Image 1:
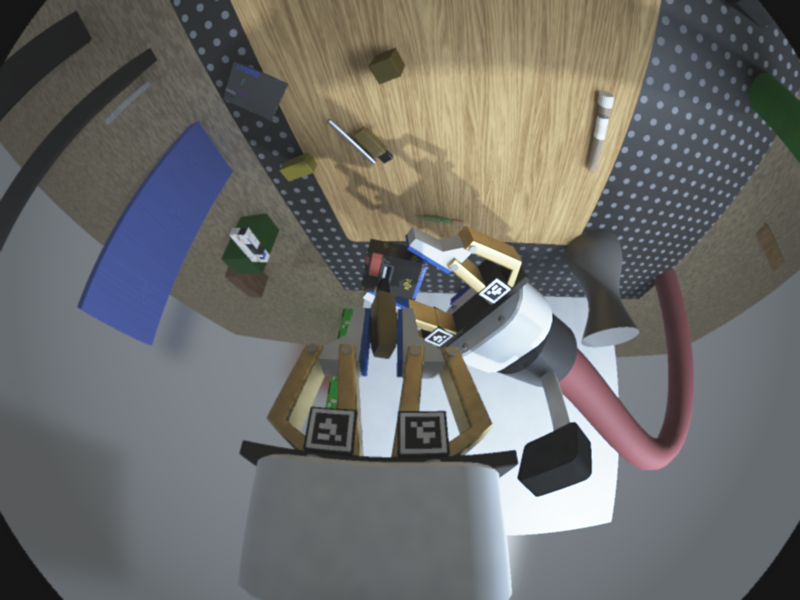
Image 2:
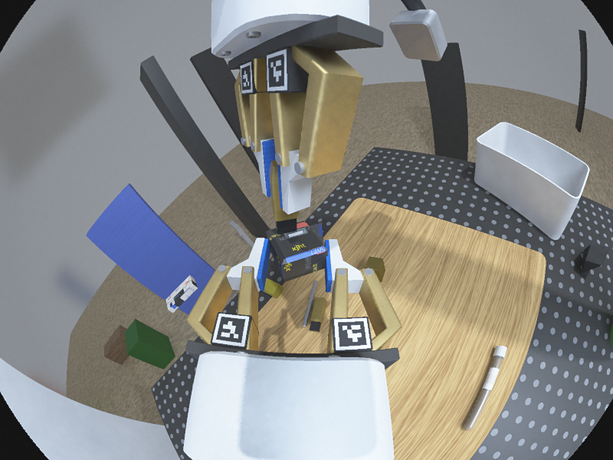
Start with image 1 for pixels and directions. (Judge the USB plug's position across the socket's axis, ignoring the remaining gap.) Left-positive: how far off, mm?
1 mm
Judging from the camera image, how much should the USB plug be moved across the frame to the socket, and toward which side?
1 mm toward the right
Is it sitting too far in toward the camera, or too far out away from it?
Too far out away from it
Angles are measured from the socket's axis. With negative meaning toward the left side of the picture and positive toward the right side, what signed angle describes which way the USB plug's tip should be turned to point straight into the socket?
+6°
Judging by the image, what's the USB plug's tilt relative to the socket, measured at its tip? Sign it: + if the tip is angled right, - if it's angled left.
-6°
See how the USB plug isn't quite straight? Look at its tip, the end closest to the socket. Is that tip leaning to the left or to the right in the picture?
Left
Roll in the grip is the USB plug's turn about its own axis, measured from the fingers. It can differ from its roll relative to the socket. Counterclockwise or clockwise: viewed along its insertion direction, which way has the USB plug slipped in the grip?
It has slipped clockwise in the grip.
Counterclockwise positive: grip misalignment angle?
-19°
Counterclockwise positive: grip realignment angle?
+19°
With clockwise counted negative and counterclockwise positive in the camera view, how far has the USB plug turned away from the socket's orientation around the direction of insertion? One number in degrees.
-7°
